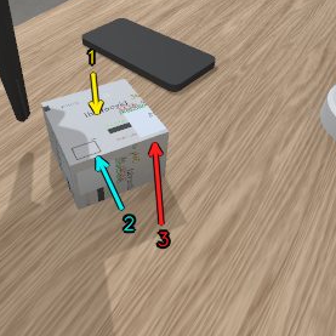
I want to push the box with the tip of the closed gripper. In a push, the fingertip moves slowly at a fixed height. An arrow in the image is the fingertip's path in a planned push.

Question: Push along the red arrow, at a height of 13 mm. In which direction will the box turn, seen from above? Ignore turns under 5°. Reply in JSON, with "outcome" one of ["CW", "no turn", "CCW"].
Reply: {"outcome": "CCW"}
